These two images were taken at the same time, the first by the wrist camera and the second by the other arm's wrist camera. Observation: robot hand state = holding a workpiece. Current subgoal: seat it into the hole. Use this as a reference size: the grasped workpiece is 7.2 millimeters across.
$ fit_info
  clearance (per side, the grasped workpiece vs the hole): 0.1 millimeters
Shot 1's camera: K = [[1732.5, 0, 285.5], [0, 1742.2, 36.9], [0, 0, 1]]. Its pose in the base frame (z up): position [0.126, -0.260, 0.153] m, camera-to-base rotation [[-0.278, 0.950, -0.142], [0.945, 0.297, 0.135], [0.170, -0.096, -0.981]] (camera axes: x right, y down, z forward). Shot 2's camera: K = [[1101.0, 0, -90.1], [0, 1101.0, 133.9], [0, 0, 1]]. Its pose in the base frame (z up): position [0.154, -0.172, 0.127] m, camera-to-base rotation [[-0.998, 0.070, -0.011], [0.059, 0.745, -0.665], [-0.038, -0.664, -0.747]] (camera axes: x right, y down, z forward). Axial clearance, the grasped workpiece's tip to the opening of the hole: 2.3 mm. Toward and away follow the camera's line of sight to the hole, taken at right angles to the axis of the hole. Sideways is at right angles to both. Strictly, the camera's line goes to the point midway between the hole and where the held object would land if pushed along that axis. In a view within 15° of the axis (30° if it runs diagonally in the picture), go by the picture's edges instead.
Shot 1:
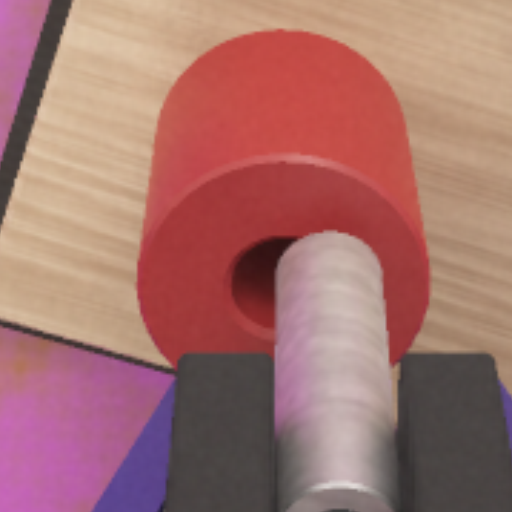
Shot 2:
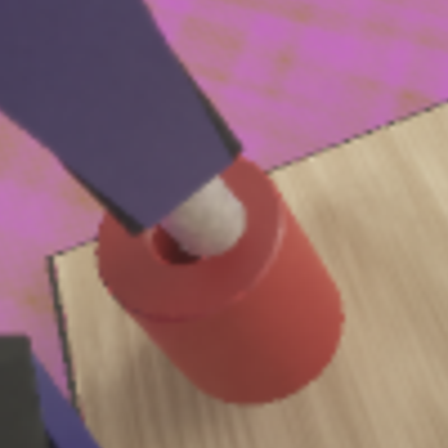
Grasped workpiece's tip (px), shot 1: (328, 277)
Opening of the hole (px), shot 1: (283, 289)
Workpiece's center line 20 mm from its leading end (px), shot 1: (336, 473)
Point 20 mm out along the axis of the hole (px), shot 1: (286, 468)
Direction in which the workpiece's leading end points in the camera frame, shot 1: [0.00, -0.43, 0.90]
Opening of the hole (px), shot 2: (184, 230)
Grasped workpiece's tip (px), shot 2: (210, 224)
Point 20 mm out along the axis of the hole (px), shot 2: (104, 124)
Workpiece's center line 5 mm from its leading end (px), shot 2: (189, 200)
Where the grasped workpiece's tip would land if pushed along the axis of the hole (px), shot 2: (218, 235)
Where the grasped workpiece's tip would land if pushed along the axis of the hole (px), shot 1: (327, 259)
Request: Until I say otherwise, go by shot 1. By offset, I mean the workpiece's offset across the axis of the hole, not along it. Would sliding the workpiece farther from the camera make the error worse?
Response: No
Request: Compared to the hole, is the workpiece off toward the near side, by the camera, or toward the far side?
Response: Toward the near side, 2 mm.
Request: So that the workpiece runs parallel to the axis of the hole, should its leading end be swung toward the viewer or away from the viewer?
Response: Away
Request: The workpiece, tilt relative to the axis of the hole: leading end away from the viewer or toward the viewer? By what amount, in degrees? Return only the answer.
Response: Toward, 2.9 deg
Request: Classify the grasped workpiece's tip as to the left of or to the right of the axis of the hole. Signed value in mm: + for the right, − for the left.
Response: 3
